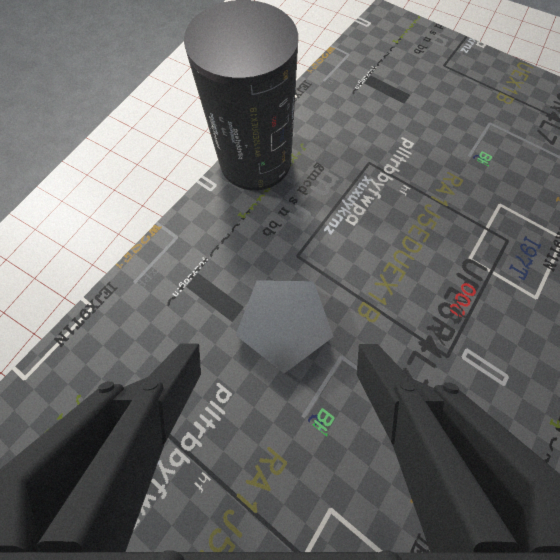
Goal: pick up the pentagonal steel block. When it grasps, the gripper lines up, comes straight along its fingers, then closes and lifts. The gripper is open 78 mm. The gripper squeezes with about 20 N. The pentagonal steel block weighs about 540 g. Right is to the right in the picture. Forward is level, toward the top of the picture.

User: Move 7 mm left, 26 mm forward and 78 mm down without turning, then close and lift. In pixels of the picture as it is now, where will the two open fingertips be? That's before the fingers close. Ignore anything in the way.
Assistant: [221, 327] and [318, 327]

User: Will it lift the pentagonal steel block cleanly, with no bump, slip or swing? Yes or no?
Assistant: No

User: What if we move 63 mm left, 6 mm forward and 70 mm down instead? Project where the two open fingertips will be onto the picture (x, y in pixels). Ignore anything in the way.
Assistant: [143, 353] and [247, 353]

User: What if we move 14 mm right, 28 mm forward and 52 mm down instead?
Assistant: [243, 320] and [353, 320]

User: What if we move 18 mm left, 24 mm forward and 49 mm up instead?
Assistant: [114, 284] and [339, 285]

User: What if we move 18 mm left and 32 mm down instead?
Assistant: [184, 360] and [312, 361]

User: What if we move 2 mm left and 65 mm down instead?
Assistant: [222, 361] and [330, 361]

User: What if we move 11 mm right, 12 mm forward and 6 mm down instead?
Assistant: [225, 336] and [372, 337]

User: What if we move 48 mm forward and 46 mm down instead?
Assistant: [224, 290] and [333, 290]

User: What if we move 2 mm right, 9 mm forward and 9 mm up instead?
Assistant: [201, 339] and [365, 339]
